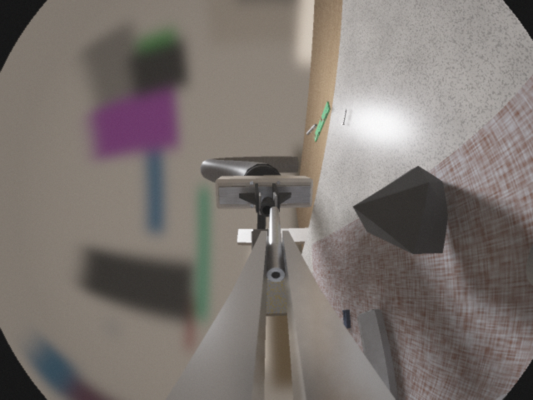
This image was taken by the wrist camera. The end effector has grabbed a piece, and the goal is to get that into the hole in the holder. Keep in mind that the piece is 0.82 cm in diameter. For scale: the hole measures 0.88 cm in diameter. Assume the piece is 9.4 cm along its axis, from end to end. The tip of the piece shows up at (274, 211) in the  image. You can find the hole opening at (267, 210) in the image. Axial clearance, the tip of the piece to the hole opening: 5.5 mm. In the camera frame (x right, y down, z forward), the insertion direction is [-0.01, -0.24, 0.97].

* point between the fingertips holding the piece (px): (275, 243)
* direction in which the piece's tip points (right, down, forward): [-0.01, -0.24, 0.97]
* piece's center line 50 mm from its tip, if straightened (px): (274, 233)
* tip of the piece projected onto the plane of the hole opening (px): (274, 209)
